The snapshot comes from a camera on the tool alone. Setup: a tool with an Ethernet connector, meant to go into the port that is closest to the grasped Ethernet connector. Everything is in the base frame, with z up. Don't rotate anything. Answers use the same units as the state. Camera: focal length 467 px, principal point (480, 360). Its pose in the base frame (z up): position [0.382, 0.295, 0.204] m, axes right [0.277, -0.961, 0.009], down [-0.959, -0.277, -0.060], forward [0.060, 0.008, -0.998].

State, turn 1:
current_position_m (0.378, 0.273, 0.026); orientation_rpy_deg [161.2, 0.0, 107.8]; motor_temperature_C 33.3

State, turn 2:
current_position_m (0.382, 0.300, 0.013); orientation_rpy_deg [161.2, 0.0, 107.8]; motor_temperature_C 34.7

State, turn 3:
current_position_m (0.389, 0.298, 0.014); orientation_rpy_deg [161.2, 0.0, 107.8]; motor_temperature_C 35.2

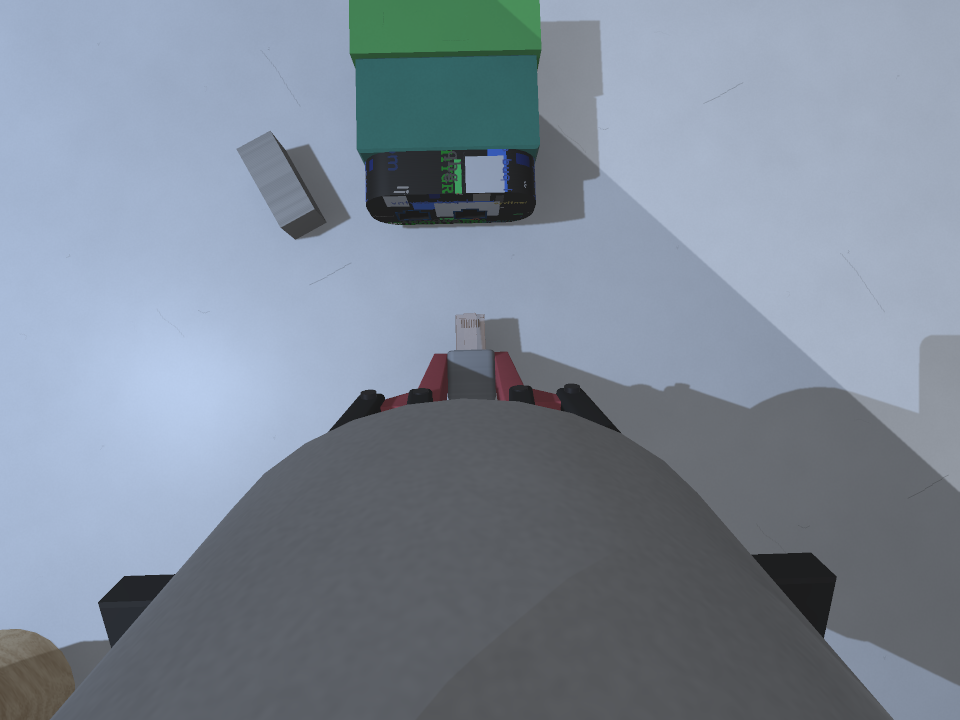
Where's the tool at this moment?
(0.389, 0.298, 0.014)
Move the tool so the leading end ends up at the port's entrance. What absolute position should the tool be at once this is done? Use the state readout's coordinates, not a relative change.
(0.429, 0.310, 0.014)
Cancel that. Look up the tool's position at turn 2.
(0.382, 0.300, 0.013)
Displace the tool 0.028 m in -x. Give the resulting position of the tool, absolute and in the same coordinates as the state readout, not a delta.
(0.361, 0.298, 0.014)
